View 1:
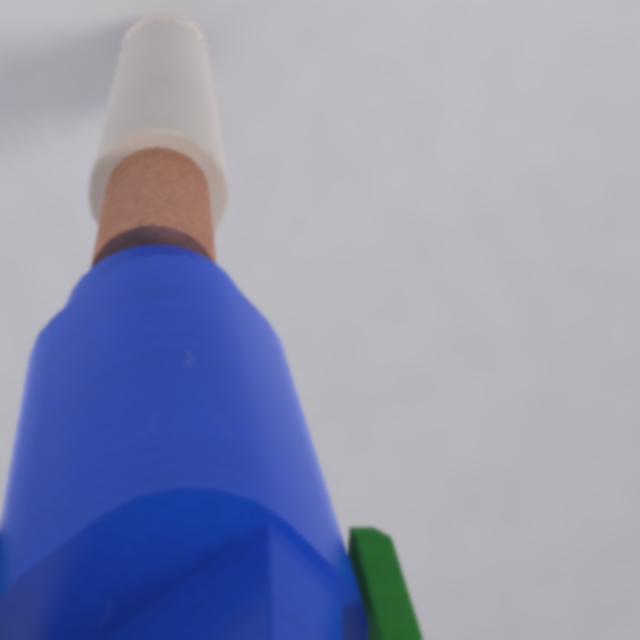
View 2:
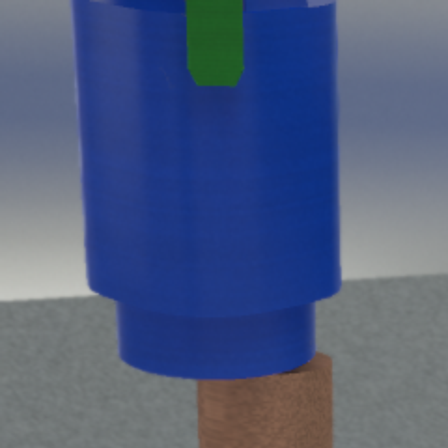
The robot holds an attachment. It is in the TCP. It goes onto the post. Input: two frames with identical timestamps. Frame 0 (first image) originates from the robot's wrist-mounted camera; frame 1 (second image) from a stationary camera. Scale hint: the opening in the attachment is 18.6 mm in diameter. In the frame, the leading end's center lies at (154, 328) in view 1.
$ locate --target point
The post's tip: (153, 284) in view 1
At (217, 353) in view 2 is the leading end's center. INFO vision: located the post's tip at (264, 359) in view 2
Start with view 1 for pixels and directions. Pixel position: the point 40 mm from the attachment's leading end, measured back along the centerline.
(171, 575)
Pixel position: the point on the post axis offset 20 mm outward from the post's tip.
(149, 374)
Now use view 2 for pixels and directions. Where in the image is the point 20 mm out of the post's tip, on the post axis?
(261, 213)
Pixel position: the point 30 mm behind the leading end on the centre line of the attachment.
(209, 131)
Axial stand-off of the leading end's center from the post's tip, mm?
1.0 mm
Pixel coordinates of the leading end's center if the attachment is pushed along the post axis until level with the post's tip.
(217, 360)
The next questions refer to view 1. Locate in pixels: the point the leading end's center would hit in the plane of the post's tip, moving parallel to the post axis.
(154, 324)
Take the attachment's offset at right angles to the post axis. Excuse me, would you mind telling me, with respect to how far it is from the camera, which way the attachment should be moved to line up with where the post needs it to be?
Nearer the camera
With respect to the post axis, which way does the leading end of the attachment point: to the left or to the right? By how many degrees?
left, 3.6°
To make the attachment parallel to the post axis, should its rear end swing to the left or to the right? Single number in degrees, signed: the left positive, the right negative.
3.6
